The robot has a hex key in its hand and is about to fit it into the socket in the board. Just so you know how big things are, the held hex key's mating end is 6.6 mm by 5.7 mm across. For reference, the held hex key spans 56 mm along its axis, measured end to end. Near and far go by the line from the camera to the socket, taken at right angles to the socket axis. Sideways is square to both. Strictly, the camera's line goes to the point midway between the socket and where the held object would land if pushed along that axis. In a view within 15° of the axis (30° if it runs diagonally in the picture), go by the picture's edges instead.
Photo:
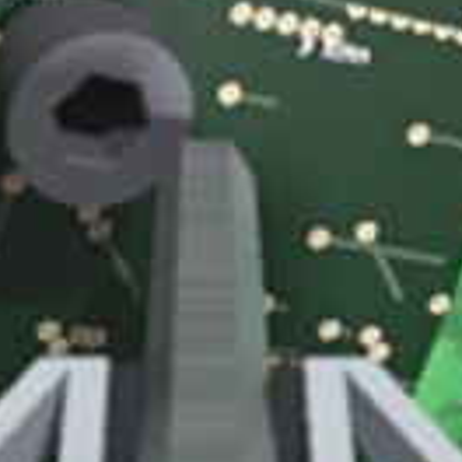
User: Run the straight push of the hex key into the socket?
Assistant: Not yet. Swing the hex key's back end 12 degrees right and 12 degrees to the far side, pivoting on its tip. Twist it 18 degrees clockwise, as seen from its back end. Move the hex key 4 mm left and 7 mm to the near side. Then guide it straight in.

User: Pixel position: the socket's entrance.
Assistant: (102, 120)

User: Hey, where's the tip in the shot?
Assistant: (206, 175)

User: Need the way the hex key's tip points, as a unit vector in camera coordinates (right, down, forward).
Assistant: [0.00, -0.20, 0.98]

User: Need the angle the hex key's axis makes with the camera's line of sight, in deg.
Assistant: 22 degrees

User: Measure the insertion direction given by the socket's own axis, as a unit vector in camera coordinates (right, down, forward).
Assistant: [-0.28, -0.28, 0.92]

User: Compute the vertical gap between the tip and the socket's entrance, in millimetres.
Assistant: 3 mm

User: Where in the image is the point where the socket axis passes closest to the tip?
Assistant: (110, 136)

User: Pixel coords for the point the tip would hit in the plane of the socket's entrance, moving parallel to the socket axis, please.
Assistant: (196, 159)
